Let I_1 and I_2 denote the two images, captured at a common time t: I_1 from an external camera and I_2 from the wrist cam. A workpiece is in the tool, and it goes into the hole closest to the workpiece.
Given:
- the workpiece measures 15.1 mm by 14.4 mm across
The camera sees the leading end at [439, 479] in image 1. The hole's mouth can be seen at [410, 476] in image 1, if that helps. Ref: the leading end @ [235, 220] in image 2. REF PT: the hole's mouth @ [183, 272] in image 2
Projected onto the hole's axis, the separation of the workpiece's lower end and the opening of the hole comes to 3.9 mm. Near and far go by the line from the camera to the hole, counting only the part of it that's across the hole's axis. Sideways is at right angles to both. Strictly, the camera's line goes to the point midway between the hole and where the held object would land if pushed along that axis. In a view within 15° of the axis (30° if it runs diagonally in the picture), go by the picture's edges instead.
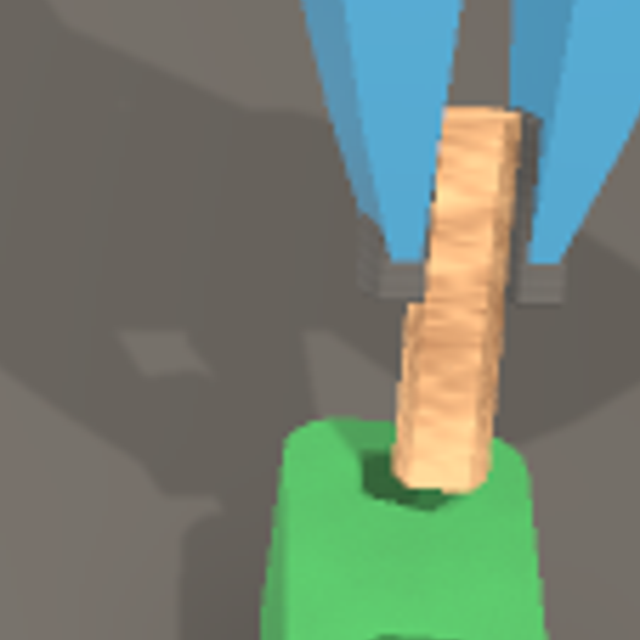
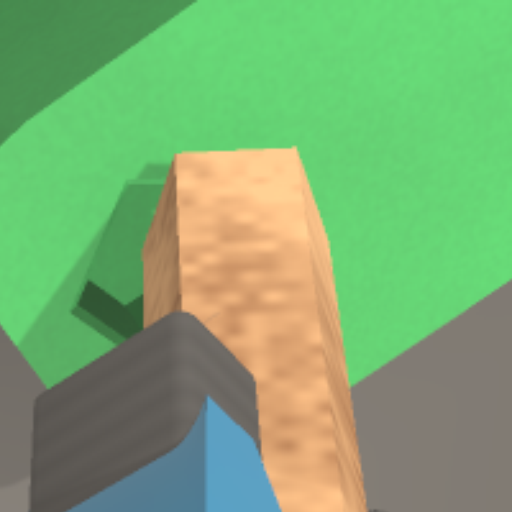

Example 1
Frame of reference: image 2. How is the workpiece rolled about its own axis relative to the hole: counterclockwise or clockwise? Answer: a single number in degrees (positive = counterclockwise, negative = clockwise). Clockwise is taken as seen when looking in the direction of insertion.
11
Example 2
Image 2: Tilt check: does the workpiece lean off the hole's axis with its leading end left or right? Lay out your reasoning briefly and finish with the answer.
Leading end at [235, 220]
10 mm back along its center line: [241, 299]
If it were straight, that would be at [282, 274]
The difference has a component of 47.5 px left
At about 13.44 px/mm, that's 47.5 / 13.44 = 3.5 mm
Its back end leans asin(3.5 / 10) = 20° that way, so its leading end points right
Final answer: Right
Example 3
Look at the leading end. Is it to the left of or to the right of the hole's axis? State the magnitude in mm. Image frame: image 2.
5.9 mm right
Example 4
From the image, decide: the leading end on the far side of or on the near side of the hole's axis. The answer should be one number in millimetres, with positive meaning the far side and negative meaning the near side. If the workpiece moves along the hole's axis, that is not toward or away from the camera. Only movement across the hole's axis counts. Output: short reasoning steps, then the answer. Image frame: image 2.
Image 2: leading end at [235, 220], hole at [183, 272]
Image 1: leading end at [439, 479], hole at [410, 476]
Let g be the gap along the axis, d the offset away from image 2's camera, and s the offset to the right in image 2
s ≈ 5.9 mm
In image 2 it looks -0.7 mm out along the axis: 0.54 g + 0.84 d - 0.03 s = -0.7
In image 1 it looks 0.3 mm out along the axis: 0.82 g - 0.15 d - 0.56 s = 0.3
Solving: g = 3.8 mm, d = -3.1 mm
Final answer: -3.1
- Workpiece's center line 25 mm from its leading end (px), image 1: [453, 327]
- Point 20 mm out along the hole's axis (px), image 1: [427, 375]
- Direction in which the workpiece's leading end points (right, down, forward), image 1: [-0.06, 0.96, 0.28]
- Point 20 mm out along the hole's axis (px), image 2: [272, 389]
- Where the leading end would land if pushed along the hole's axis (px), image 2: [218, 200]
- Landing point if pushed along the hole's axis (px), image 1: [436, 498]
